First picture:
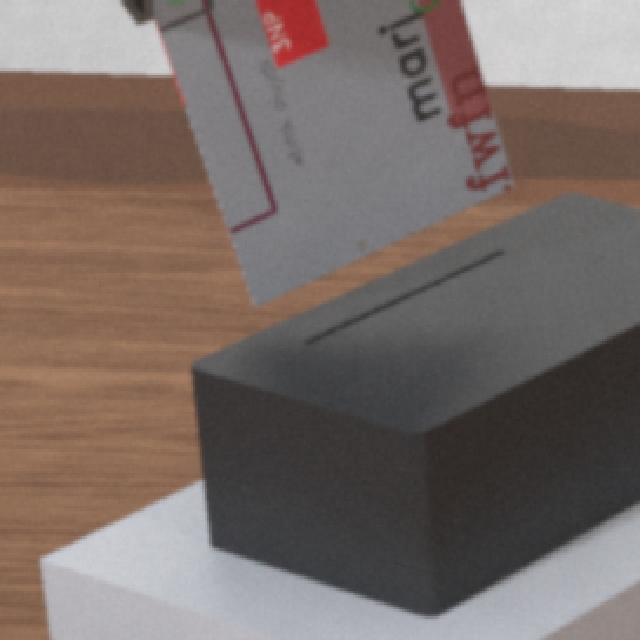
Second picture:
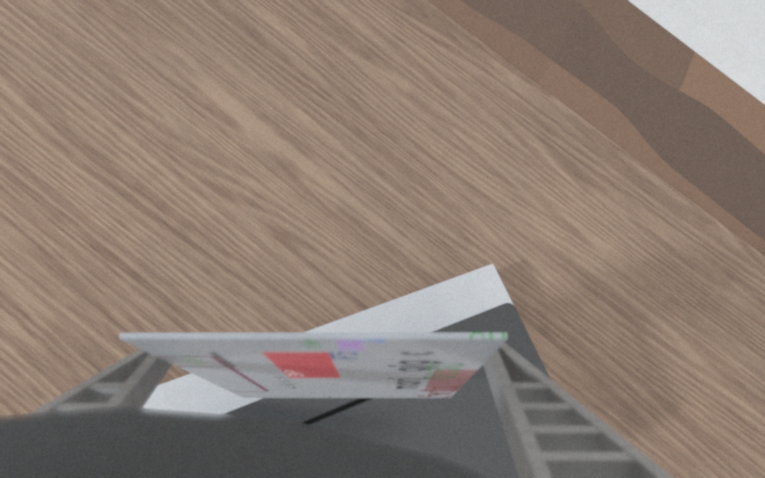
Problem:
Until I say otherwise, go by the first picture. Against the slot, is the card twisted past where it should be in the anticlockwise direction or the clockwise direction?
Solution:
clockwise

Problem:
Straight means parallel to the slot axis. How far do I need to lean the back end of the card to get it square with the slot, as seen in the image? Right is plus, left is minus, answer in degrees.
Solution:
11°

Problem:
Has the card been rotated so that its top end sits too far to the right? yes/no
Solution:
no

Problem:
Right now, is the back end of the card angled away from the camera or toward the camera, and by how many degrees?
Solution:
Toward the camera, 10 degrees

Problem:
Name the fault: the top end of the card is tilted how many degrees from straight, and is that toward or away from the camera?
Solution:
10 degrees toward the camera

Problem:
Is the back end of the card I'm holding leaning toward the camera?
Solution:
Yes.

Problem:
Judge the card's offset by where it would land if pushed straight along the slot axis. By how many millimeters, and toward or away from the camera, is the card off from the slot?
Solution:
0.9 mm toward the camera.

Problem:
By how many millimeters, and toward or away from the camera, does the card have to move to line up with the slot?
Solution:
0.9 mm away from the camera.

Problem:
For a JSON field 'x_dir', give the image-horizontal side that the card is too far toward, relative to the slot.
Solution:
left

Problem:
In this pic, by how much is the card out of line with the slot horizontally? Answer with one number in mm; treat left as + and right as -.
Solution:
+3.0 mm

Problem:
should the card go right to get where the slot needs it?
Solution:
yes
